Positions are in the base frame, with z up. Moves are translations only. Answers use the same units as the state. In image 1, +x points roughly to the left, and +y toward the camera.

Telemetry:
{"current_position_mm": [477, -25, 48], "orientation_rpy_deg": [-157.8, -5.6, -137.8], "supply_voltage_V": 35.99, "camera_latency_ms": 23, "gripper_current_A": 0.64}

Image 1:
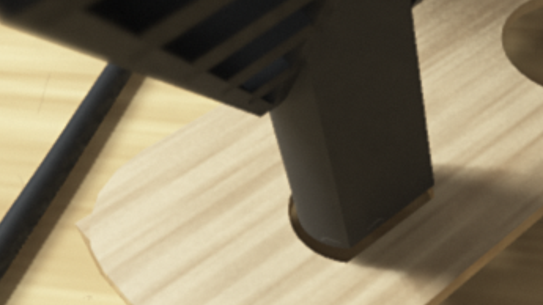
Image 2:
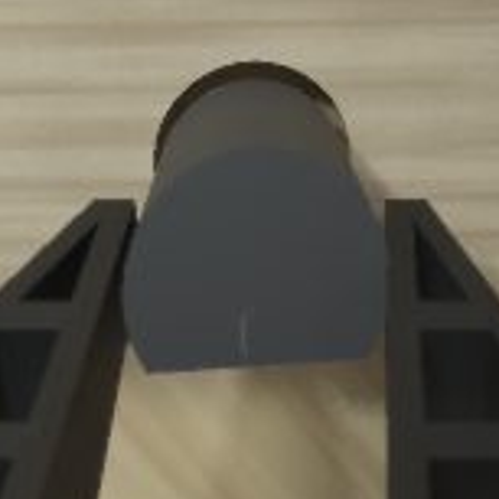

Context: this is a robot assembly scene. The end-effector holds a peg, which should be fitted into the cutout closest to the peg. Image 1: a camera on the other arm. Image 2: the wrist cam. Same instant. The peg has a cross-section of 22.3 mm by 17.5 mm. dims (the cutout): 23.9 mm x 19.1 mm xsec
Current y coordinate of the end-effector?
-25

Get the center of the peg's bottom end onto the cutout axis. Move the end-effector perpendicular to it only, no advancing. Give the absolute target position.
[478, -26, 48]
